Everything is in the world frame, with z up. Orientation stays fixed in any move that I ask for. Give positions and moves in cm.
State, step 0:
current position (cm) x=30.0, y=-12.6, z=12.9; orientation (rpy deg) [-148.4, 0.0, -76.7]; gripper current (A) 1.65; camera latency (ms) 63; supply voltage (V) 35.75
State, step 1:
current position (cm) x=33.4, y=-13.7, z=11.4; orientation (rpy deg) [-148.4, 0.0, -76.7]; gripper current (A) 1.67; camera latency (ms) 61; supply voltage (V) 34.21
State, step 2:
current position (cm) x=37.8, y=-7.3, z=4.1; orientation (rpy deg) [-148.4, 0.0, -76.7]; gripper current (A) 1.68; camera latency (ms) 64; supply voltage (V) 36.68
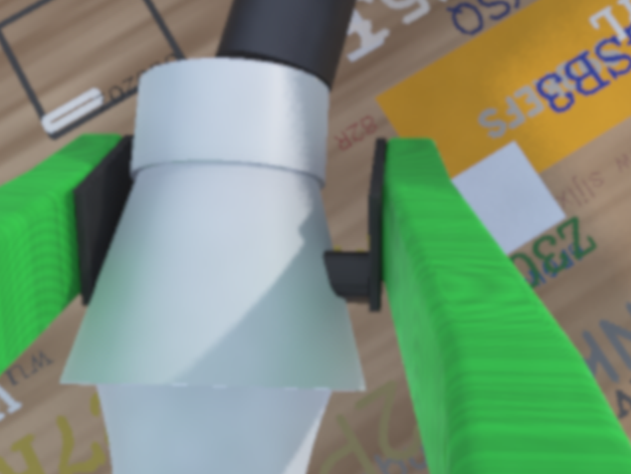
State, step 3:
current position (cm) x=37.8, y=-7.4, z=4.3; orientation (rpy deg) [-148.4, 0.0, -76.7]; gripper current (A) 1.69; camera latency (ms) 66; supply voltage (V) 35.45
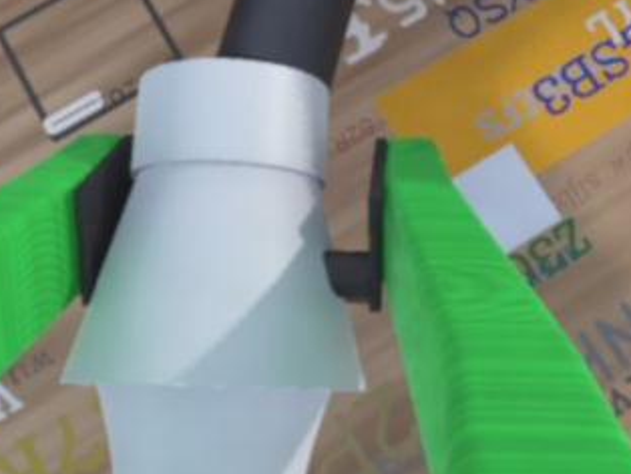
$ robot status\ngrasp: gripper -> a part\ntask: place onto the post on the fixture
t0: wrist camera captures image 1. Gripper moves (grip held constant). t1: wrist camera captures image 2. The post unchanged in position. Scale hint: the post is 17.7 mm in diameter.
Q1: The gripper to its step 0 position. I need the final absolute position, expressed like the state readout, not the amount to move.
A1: x=30.0, y=-12.6, z=12.9

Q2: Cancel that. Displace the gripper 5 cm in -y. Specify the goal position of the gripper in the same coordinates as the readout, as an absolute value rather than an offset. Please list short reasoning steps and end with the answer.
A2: Now at x=37.8, y=-7.4, z=4.3
Move by x=0.0, y=-5.0, z=0.0
x: 37.8 + 0.0 = 37.8
y: -7.4 - 5.0 = -12.4
z: 4.3 + 0.0 = 4.3
So: x=37.8, y=-12.4, z=4.3
